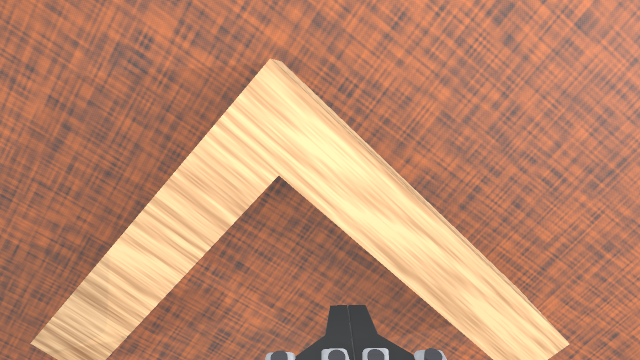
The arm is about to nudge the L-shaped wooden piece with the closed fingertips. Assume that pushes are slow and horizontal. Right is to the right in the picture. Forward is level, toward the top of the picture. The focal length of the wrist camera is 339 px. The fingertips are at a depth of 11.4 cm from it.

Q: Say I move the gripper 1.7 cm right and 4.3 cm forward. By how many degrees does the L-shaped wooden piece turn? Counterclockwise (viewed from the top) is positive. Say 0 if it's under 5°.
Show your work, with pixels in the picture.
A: The push goes from (347, 322) to (408, 204).
In the picture, it goes mostly up.
The center of mass is at (300, 232). Projected to the push's height, it's at (299, 244).
The push's line passes right of the center of mass.
Pushing up, right of the center of mass, turns it counterclockwise.
Answer: 21

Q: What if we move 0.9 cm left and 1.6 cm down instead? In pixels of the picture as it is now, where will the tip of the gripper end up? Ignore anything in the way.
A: (320, 291)

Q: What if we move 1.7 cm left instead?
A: (298, 322)

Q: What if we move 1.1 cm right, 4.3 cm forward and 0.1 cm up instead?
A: (389, 203)

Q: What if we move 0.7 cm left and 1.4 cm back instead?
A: (325, 356)
